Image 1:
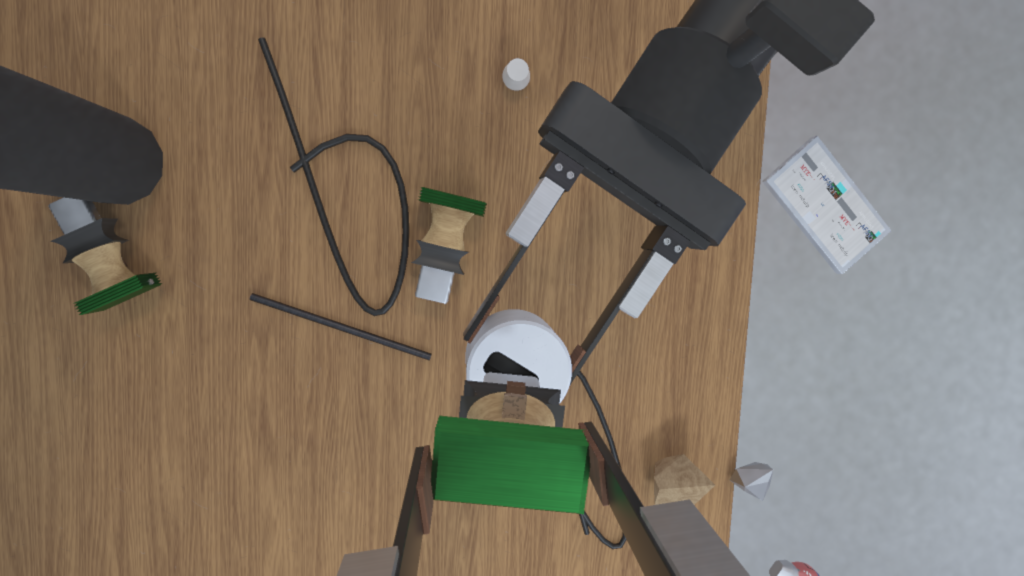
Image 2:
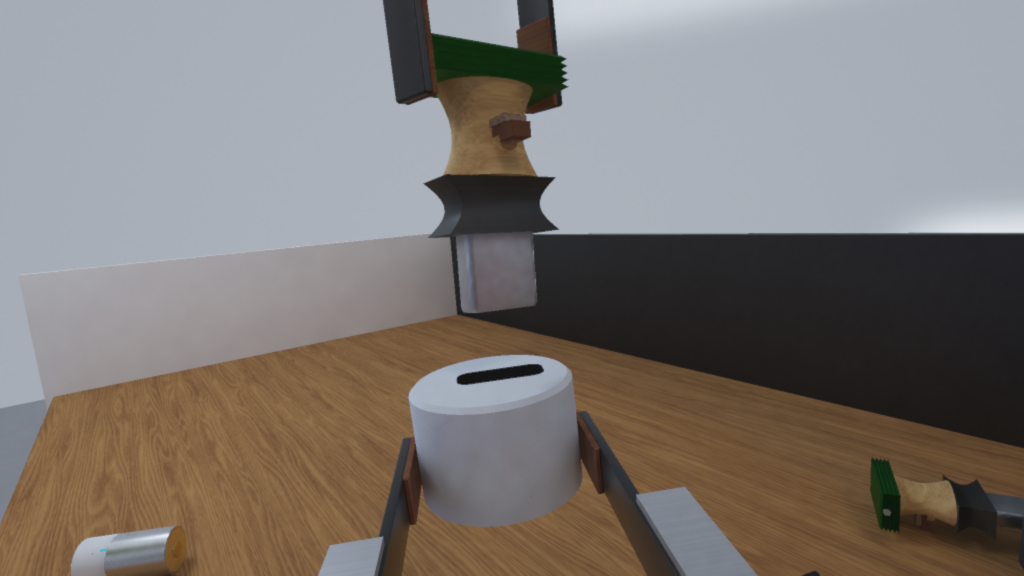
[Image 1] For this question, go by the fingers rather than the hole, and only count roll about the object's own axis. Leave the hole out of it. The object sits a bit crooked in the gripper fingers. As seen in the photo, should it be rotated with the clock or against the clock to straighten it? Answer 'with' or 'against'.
against
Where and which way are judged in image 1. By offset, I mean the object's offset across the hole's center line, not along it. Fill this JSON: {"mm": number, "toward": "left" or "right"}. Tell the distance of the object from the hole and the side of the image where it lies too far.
{"mm": 1.8, "toward": "left"}
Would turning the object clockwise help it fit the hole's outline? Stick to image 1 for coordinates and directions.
Yes.
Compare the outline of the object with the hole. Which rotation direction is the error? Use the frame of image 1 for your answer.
Counterclockwise
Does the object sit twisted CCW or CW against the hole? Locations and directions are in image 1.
It sits twisted 27° CCW.
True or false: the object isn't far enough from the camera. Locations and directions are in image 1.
True
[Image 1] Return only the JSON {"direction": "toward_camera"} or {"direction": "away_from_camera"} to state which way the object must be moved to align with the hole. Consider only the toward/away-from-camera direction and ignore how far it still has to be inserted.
{"direction": "away_from_camera"}
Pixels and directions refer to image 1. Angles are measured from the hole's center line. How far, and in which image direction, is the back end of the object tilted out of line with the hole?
6° to the left
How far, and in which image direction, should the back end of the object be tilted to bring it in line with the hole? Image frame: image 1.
6° to the right
